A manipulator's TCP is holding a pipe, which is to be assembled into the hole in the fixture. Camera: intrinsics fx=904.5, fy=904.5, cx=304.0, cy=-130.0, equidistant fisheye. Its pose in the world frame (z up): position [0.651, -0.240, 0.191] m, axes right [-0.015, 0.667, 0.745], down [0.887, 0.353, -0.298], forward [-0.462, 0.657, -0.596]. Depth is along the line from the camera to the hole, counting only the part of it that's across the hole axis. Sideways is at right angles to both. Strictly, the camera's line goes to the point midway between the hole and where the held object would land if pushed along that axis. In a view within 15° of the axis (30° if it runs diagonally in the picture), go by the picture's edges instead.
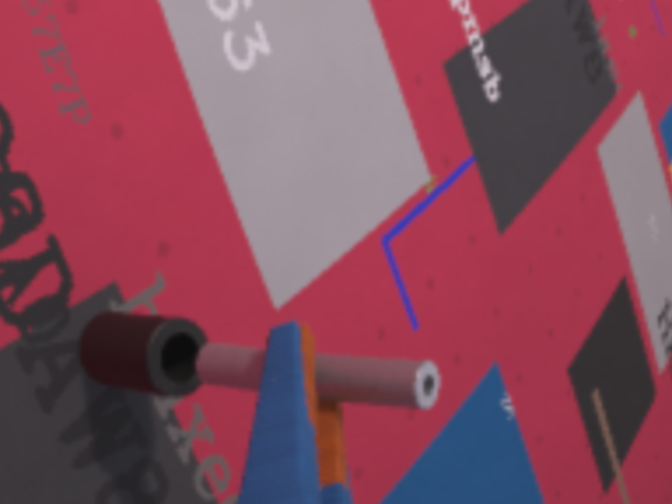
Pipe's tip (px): (211, 363)
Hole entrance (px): (180, 358)
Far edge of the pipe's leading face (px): (224, 364)
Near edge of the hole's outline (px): (160, 355)
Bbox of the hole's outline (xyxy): [160, 332, 200, 383]
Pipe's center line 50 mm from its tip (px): (415, 384)
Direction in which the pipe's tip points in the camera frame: [-0.83, 0.21, 0.52]
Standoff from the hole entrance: 10.7 mm
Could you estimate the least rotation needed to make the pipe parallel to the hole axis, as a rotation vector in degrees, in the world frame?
[8, -2, 0]
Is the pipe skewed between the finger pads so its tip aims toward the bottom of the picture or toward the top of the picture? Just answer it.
Up
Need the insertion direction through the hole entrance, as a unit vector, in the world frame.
[0.00, 0.00, -1.00]
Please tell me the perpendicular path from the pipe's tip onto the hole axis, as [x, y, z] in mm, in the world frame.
[-0.4, 0.4, 0.0]
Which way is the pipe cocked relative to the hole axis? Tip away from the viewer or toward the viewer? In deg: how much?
Toward, 8.2°
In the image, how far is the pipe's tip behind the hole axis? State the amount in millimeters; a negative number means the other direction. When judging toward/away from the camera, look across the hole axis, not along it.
-0.4
